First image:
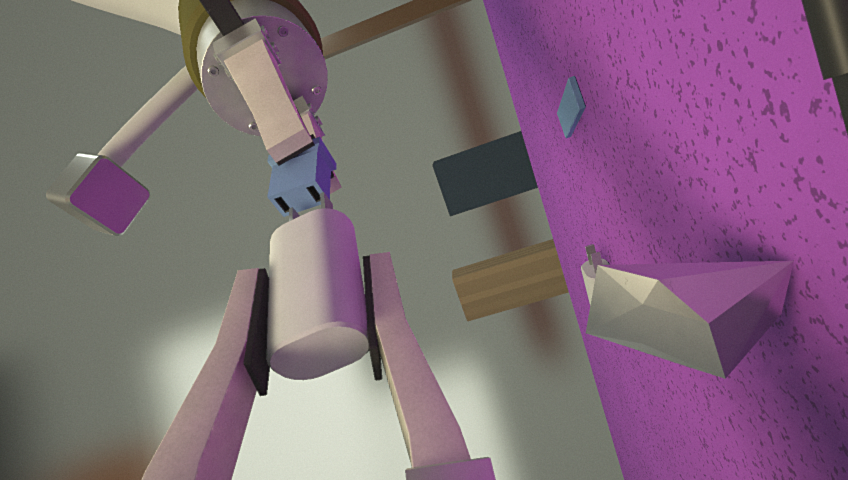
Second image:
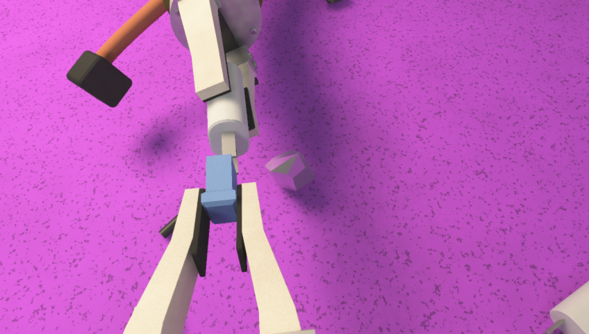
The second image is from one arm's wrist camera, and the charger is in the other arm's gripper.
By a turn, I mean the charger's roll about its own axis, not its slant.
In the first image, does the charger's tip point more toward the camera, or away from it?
Away
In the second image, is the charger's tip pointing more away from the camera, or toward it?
Toward
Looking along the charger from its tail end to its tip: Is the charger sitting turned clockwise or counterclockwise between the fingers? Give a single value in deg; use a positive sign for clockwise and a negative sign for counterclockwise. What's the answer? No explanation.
-21
